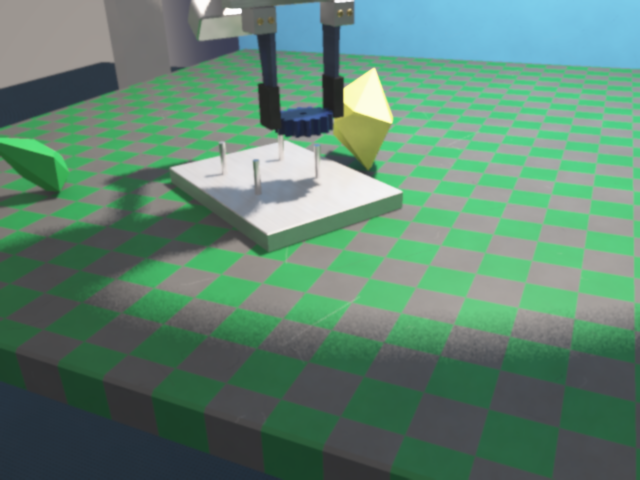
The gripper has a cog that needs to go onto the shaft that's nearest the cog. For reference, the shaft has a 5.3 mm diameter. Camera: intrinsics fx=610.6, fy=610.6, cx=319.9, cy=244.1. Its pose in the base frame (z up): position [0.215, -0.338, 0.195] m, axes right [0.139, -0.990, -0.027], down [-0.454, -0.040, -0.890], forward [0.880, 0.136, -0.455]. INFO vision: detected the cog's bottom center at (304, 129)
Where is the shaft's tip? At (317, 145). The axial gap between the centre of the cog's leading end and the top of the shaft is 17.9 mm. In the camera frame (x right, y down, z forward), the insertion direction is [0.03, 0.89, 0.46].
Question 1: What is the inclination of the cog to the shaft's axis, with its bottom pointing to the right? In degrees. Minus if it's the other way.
2

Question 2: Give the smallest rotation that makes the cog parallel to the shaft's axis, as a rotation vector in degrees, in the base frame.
[2, -1, 0]

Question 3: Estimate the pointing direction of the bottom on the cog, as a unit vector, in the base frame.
[-0.02, -0.03, -1.00]

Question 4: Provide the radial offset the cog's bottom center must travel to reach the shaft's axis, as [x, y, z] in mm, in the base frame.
[17.5, -6.8, 0.0]

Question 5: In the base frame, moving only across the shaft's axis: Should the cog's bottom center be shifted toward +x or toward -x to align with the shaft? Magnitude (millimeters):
Unclear from this view: somewhere between 15.0 mm +x and 25.0 mm +x. I'd look again from closer, or from another side.

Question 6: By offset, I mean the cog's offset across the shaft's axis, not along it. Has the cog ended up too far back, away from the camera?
No

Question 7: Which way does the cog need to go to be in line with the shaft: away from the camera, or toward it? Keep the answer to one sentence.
It needs to go away from the camera.
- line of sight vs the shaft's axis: 72°
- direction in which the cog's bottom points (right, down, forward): [0.05, 0.90, 0.43]
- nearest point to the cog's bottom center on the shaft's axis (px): (316, 123)
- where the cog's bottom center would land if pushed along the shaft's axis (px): (305, 152)
